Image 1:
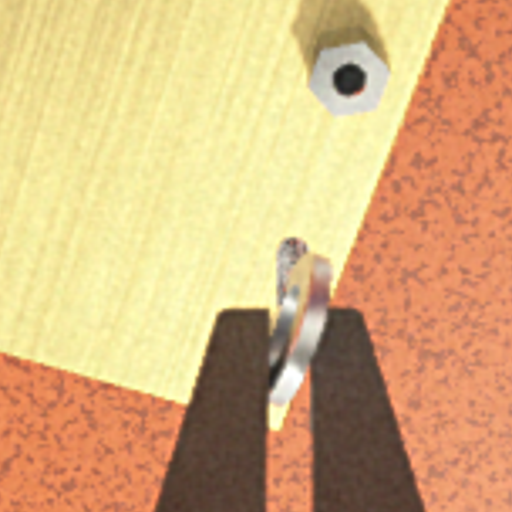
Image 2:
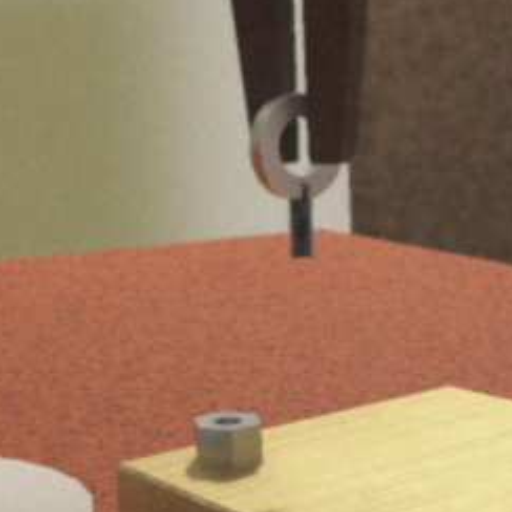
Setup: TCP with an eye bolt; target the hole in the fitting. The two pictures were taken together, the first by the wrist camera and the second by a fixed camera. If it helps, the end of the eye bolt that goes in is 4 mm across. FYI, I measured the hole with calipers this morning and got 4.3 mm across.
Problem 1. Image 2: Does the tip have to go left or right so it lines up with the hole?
Left
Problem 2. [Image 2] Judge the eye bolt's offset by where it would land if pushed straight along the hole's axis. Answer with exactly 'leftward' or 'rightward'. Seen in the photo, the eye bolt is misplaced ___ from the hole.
rightward
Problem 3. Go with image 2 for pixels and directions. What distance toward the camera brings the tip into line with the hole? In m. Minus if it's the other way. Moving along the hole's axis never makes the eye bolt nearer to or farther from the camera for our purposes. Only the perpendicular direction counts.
+0.0056
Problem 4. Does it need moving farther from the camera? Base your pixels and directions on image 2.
No.
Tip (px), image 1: (293, 250)
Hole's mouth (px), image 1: (349, 80)
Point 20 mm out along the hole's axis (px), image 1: (357, 145)
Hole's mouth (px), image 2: (227, 420)
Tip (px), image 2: (302, 257)
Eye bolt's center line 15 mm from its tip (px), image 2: (298, 161)
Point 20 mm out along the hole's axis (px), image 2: (220, 291)
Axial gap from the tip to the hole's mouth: 0.0241 m
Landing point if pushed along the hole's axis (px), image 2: (309, 409)
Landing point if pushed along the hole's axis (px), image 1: (290, 162)
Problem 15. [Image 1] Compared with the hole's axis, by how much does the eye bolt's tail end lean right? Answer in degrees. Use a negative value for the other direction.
-1
